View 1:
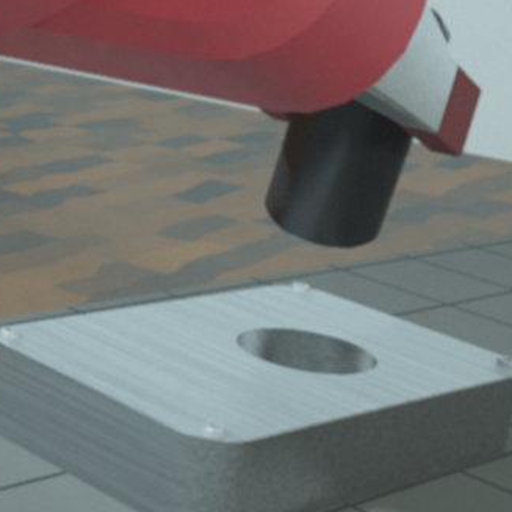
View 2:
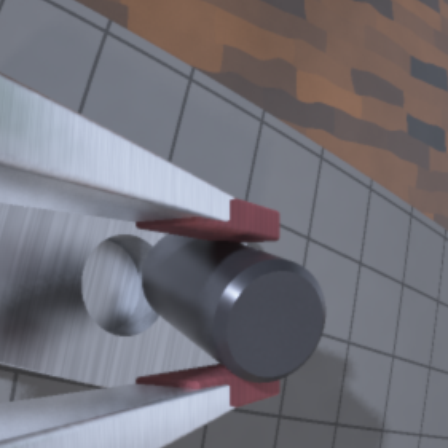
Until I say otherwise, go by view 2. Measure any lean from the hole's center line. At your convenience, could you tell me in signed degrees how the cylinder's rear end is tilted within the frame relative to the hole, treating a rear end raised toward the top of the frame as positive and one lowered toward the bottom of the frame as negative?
-12°

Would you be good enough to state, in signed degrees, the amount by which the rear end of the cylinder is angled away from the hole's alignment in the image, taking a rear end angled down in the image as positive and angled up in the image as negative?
+12°

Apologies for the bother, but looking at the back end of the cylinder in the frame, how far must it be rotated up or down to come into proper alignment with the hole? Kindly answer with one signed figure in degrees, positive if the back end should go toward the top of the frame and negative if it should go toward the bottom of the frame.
+12°

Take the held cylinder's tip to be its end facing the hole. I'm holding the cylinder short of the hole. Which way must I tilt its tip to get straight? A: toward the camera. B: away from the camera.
A

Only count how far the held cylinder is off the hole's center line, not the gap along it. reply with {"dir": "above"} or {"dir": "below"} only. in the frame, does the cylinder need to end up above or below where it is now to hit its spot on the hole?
{"dir": "below"}
